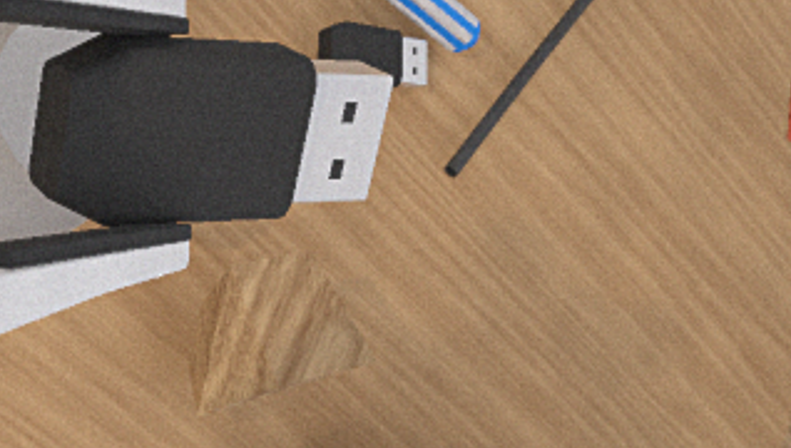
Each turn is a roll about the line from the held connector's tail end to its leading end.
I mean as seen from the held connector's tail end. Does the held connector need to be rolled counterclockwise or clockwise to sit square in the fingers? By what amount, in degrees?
19° counterclockwise
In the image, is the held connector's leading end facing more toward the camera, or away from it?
Away
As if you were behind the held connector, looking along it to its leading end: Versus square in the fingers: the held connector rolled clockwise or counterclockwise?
Clockwise
